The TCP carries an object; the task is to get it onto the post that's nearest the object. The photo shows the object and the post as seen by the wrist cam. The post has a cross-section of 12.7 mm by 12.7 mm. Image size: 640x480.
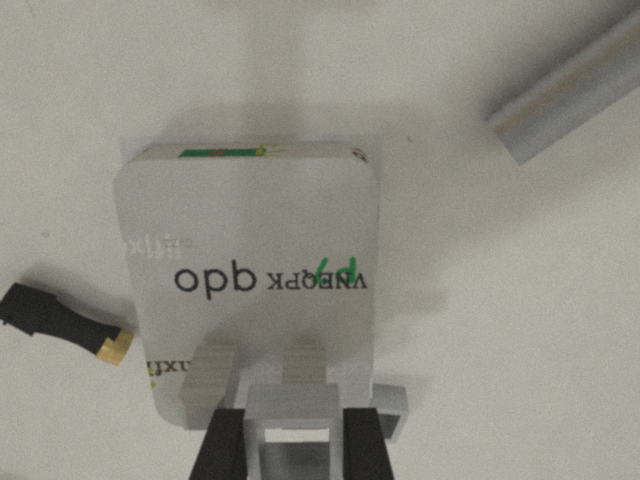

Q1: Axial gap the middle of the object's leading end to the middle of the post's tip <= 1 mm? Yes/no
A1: yes
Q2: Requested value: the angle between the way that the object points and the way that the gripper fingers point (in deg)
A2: 0.3°
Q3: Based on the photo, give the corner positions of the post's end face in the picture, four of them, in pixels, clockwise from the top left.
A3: (287,405), (319,405), (319,429), (288,429)
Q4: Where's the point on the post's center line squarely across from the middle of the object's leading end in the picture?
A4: (303,418)
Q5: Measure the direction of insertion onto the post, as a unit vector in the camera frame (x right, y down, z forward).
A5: [0.00, -0.41, 0.91]
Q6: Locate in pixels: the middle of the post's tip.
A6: (303,417)
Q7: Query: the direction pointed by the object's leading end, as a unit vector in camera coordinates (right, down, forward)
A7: [0.00, -0.41, 0.91]
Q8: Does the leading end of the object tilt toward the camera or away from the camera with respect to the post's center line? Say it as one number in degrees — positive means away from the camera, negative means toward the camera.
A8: -0.1
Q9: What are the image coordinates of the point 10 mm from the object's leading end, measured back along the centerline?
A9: (294,447)
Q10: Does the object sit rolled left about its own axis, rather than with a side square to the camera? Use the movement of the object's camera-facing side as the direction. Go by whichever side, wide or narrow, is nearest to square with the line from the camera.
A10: yes
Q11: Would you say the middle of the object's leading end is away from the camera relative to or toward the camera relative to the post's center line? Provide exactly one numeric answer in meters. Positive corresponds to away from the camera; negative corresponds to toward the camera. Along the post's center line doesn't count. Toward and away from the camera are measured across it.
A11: 0.000
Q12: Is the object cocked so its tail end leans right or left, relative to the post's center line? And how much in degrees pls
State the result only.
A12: right, 0.2°
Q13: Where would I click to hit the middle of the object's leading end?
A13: (296,417)
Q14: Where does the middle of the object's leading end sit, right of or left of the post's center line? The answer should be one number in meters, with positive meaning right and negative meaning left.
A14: -0.002
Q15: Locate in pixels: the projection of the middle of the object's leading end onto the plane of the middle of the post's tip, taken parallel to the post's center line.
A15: (296,417)
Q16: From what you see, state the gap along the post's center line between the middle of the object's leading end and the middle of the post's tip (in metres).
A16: 0.000 m
